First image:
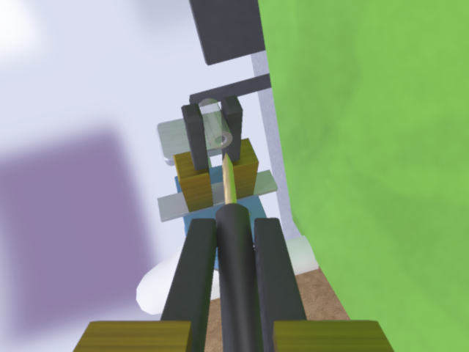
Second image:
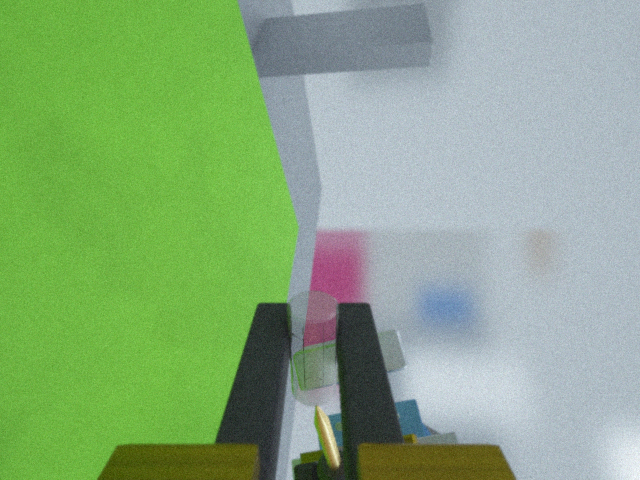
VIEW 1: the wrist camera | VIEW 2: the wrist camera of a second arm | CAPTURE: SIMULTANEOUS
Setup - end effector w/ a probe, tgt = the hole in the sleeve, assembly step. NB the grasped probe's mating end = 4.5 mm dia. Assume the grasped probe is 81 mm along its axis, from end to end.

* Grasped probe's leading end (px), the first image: x=226, y=153
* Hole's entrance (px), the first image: x=220, y=140
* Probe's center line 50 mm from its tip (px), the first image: x=237, y=268
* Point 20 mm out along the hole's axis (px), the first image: x=233, y=171
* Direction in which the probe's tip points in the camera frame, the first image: [-0.10, -0.80, 0.59]
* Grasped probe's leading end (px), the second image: x=316, y=405
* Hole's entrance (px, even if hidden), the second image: x=313, y=386
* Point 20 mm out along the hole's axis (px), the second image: x=314, y=434
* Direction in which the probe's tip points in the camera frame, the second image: [-0.20, -0.87, -0.45]
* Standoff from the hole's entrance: 11.3 mm
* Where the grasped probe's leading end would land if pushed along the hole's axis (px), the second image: x=316, y=377
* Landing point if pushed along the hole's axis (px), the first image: x=219, y=136
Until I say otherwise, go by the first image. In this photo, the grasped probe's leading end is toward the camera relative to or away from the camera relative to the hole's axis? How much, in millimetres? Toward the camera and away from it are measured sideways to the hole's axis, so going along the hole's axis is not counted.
Toward, 2.9 mm
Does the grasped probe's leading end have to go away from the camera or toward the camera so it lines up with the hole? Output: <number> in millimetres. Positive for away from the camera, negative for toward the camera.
2.9
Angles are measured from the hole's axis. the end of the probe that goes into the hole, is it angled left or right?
right
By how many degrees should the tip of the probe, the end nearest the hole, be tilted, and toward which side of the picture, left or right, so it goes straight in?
11.5° to the left
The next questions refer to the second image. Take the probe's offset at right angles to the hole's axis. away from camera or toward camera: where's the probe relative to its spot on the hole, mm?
away from camera, 2.8 mm
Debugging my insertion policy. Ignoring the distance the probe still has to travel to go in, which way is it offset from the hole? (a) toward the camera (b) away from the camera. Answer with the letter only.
b
